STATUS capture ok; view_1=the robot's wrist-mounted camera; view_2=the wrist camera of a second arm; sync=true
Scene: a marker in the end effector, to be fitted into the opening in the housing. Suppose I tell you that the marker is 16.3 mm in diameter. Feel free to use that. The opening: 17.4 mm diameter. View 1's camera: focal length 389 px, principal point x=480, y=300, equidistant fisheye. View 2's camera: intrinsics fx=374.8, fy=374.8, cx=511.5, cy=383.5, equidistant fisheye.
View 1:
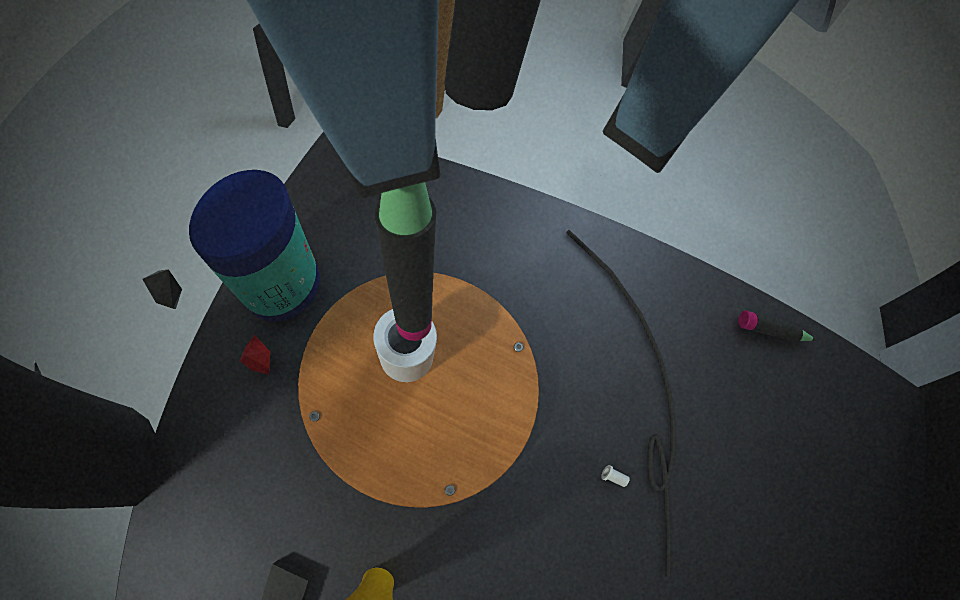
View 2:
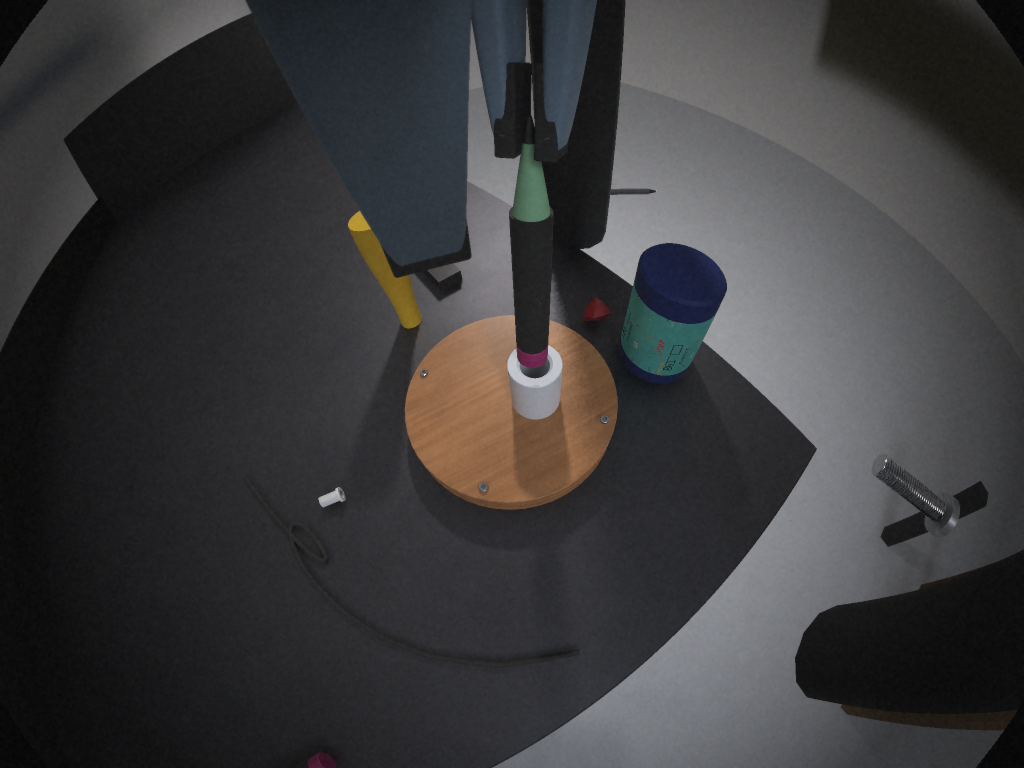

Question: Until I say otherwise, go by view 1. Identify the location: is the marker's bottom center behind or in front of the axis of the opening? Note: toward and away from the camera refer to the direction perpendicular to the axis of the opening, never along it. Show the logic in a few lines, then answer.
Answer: View 1: bottom at x=414, y=324, opening at x=405, y=335
View 2: bottom at x=532, y=356, opening at x=534, y=363
Let g be the gap along the axis, d the offset away from view 1's camera, and s the offset to the right in view 1
s ≈ 4.4 mm
In view 1 it looks 5.0 mm out along the axis: 0.3 g + 0.95 d - 0.04 s = 5.0
In view 2 it looks 3.8 mm out along the axis: 0.57 g - 0.41 d - 0.71 s = 3.8
Solving: g = 13.1 mm, d = 1.3 mm
So: Behind
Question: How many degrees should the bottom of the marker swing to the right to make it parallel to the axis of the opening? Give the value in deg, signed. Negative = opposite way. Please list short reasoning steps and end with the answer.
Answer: Bottom at x=414, y=324
50 mm back along its center line: x=409, y=275
If it were straight, that would be at x=415, y=276
The difference has a component of 5.3 px to the left
At about 2.9 px/mm, that's 5.3 / 2.9 = 1.8 mm
Its tail end leans asin(1.8 / 50) = 2° that way, so its bottom points to the right
So: -2
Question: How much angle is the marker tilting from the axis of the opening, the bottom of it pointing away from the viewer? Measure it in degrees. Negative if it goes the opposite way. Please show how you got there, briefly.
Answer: If it were straight, the marker would be seen about 19° from end-on
It's seen about 20° from end-on
Its tail end leans 20 - 19 = 1° away from the viewer, so its bottom points toward the viewer
So: -1
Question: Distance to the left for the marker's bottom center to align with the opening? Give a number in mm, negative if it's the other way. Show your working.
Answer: Bottom at x=414, y=324, opening at x=405, y=335
Gap along the axis ≈ 13.1 mm
Pushed straight in, it lands at x=414, y=333
Its miss has a component of 9.0 px to the right
Scale that way ≈ 2.02 px/mm
Offset = 9.0 / 2.02 = 4.5 mm
So: 4.5
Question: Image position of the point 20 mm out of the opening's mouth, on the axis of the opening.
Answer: x=404, y=322
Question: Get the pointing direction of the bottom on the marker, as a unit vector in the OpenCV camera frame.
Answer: [-0.13, 0.40, 0.91]
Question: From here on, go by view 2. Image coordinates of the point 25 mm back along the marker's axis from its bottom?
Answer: x=532, y=324
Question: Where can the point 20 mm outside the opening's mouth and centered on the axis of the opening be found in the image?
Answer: x=534, y=341
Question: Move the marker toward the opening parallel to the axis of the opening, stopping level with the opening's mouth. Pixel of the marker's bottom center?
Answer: x=532, y=370
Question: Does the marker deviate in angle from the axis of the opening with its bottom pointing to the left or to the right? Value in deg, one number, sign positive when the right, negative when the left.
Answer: -1
